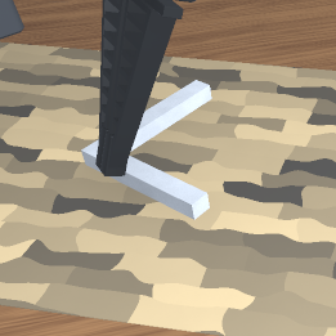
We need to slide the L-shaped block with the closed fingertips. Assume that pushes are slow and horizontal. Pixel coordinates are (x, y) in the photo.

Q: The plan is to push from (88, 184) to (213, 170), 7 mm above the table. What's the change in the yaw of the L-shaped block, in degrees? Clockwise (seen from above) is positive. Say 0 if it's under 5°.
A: -32
